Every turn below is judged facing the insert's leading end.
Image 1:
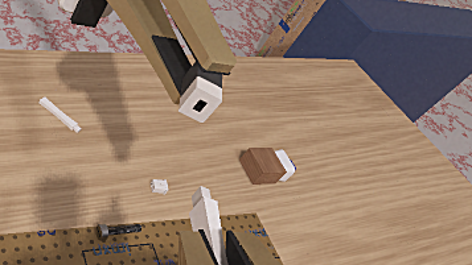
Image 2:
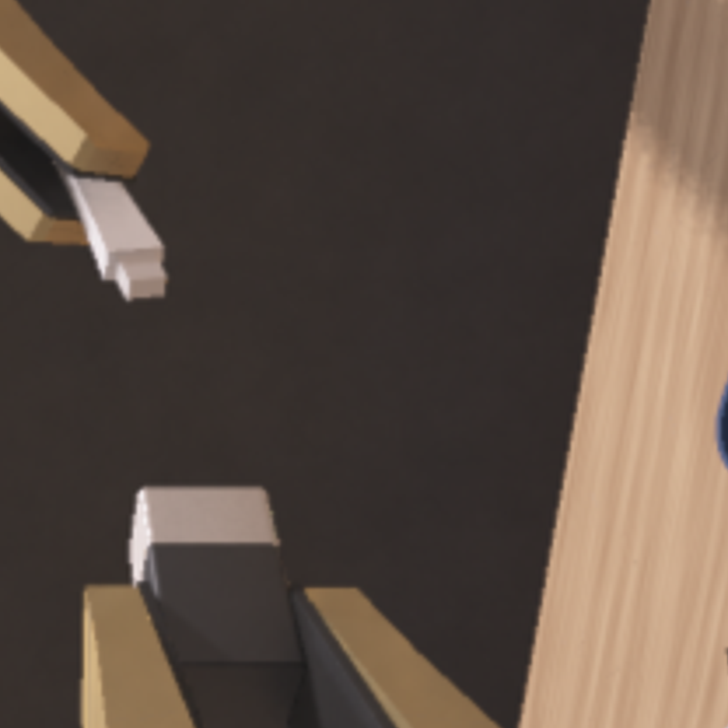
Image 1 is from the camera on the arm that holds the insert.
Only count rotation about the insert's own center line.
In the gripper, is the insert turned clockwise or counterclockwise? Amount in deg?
26° counterclockwise

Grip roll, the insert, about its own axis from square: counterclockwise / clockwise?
Counterclockwise
